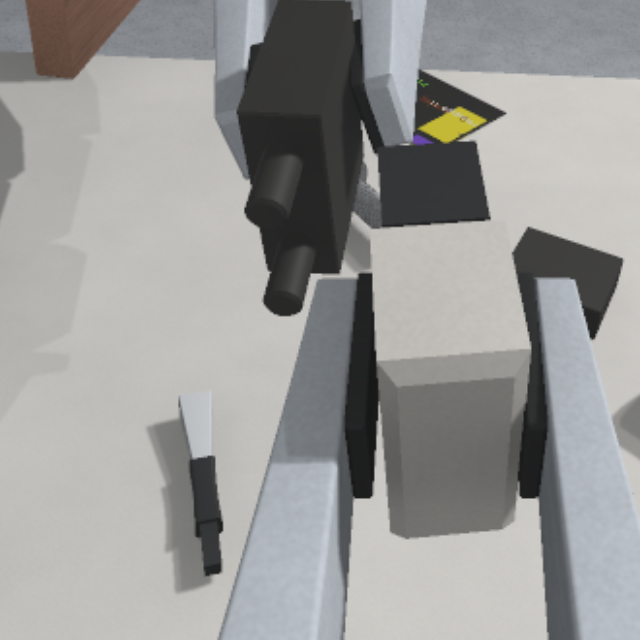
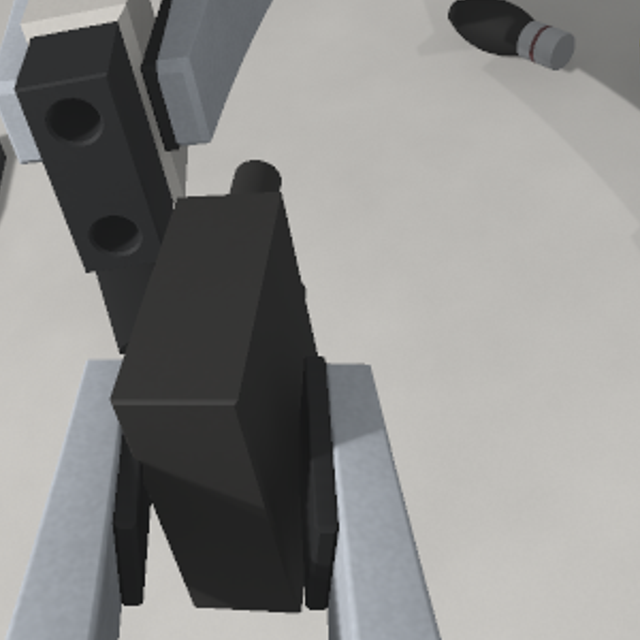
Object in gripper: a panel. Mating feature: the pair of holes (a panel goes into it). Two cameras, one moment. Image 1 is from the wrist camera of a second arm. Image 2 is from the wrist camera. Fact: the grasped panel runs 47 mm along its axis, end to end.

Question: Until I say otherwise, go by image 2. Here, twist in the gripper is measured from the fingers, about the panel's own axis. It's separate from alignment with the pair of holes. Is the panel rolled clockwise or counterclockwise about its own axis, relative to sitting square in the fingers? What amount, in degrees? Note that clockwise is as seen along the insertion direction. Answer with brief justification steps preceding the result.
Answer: Across its tip, its midline runs from (250, 235) to (293, 233)
Square in the fingers, that would run from (250, 231) to (294, 236)
So it's rolled about 13° counterclockwise
So: counterclockwise, 13°

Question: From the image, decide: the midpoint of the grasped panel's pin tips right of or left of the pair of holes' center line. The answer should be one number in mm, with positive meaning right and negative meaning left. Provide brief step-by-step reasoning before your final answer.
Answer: Tip at (272, 234), pair of holes at (95, 181)
Gap along the axis ≈ 5.2 mm
Pushed straight in, it lands at (271, 211)
Its miss has a component of 176.8 px right
Scale that way ≈ 6.84 px/mm
Offset = 176.8 / 6.84 = 25.8 mm
So: 25.8

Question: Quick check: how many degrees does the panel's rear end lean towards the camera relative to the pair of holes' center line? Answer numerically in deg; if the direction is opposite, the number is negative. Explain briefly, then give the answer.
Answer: If it were straight, the panel would be seen about 40° from end-on
It's seen about 42° from end-on
Its rear end leans 42 - 40 = 2° farther from the camera, so its tip points closer to the camera
So: -2

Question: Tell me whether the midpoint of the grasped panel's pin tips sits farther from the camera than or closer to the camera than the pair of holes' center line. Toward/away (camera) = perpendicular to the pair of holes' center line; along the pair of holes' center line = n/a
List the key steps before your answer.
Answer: Image 2: tip at (272, 234), pair of holes at (95, 181)
Image 1: tip at (274, 263), pair of holes at (428, 230)
Let g be the gap along the axis, d the offset away from image 2's camera, and s the offset to the right in image 2
s ≈ 25.9 mm
In image 2 it looks 3.0 mm out along the axis: 0.61 g + 0.78 d - 0.11 s = 3.0
In image 1 it looks -2.4 mm out along the axis: 0.73 g - 0.67 d - 0.15 s = -2.4
Solving: g = 5.2 mm, d = 3.4 mm
So: farther

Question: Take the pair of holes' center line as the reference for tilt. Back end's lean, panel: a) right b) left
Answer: b

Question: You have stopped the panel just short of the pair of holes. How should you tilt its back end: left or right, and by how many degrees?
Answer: Right, 9°
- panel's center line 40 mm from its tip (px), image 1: (318, 102)
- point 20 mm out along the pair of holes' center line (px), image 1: (417, 140)
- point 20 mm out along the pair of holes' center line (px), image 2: (79, 274)
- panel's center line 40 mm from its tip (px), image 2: (223, 465)
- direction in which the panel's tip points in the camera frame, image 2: [0.18, -0.61, 0.77]
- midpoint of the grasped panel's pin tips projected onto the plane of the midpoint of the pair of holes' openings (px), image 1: (272, 289)

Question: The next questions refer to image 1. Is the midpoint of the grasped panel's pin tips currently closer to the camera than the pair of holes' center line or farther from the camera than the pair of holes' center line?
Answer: farther
